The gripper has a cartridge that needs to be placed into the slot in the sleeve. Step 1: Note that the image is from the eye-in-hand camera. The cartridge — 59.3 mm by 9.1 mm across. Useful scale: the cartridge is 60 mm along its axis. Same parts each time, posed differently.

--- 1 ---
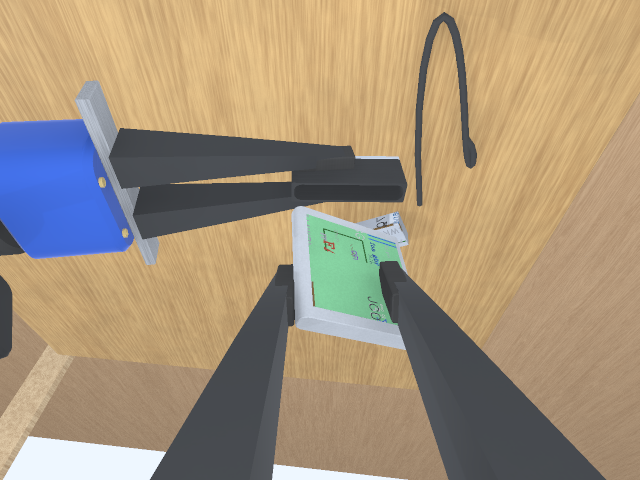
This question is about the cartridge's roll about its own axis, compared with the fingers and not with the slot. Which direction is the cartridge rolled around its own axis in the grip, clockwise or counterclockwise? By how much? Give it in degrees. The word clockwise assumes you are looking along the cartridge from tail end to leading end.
29° clockwise
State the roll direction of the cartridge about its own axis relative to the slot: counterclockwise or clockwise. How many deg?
25° clockwise
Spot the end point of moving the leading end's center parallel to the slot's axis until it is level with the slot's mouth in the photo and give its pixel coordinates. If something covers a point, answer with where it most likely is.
(342, 192)

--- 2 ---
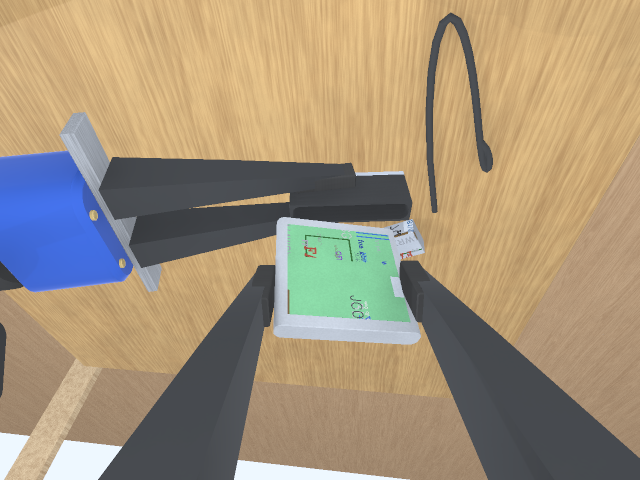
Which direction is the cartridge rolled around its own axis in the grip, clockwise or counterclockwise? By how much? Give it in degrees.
13° clockwise
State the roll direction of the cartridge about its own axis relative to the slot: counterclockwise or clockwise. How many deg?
13° clockwise
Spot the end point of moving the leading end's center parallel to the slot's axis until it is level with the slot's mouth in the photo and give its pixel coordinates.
(334, 213)

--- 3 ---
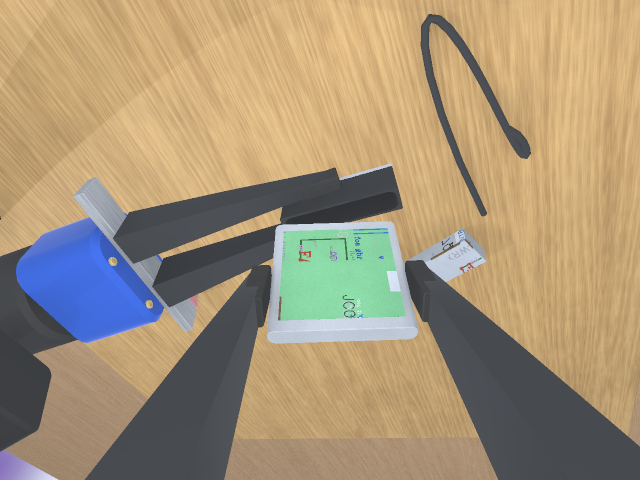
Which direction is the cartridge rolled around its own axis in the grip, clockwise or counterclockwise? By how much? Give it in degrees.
0°
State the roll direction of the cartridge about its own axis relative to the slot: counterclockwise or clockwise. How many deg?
17° clockwise
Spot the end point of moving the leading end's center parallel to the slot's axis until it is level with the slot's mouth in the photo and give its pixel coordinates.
(334, 217)

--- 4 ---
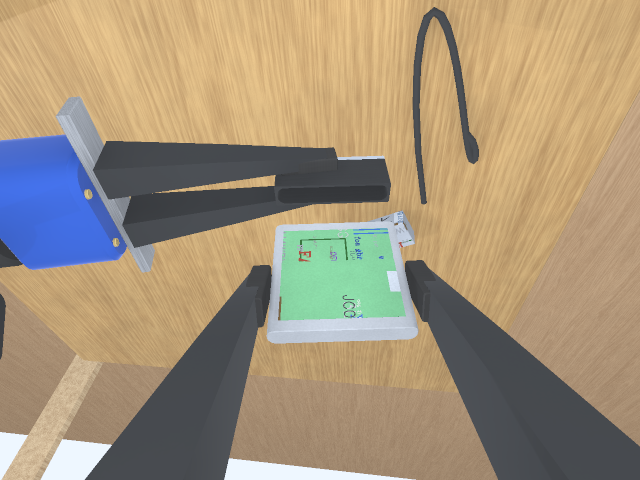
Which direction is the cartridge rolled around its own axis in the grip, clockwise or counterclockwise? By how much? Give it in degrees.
0°
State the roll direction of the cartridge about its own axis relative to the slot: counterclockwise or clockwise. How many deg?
0°
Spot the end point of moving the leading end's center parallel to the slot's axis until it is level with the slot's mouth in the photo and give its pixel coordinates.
(332, 194)

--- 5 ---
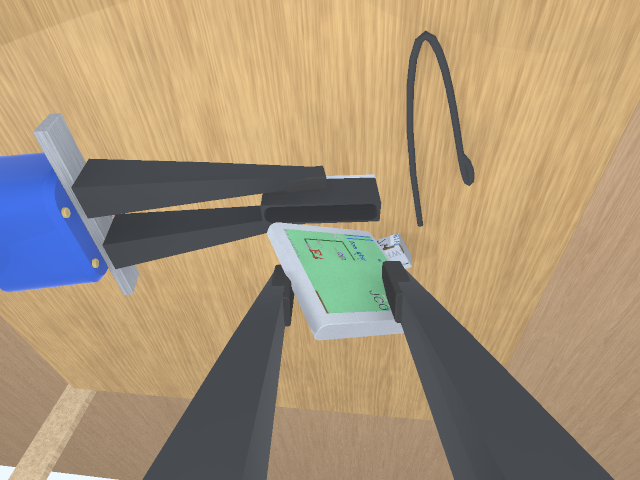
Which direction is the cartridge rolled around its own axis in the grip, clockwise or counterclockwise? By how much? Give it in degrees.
25° clockwise
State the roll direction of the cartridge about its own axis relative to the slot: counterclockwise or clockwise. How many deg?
25° clockwise
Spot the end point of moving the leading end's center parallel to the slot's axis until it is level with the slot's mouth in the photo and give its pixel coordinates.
(321, 213)

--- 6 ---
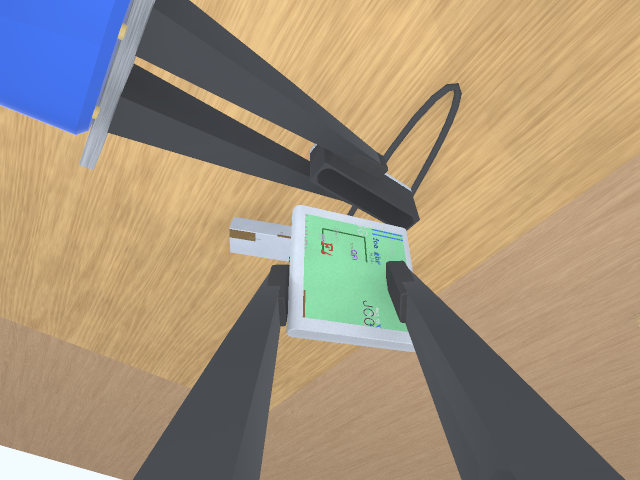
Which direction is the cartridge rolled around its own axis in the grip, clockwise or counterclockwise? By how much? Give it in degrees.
21° clockwise
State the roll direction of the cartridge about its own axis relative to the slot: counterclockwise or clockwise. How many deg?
16° counterclockwise
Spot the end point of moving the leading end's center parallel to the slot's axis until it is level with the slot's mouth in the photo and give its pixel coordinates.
(349, 204)

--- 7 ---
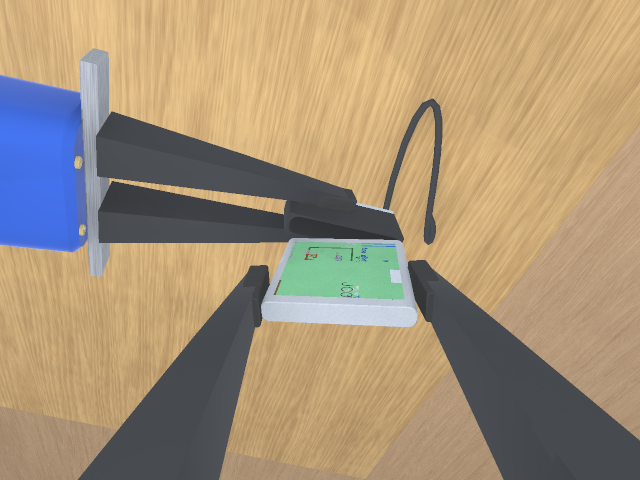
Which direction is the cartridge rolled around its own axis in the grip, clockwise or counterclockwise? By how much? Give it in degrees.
0°
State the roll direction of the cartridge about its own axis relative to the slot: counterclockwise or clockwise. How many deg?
19° counterclockwise
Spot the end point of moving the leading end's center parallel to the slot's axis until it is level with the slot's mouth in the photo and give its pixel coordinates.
(343, 239)

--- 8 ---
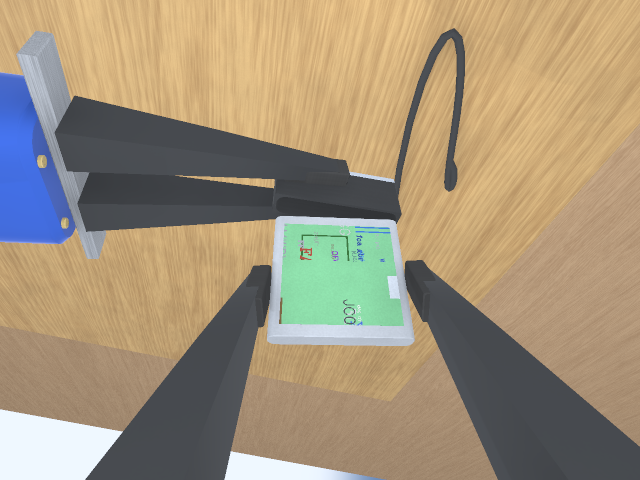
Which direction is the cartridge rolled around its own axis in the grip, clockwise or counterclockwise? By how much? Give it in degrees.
5° clockwise
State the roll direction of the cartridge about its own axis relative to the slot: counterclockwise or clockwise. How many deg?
9° counterclockwise
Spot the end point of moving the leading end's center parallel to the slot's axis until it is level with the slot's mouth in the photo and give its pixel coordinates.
(335, 217)
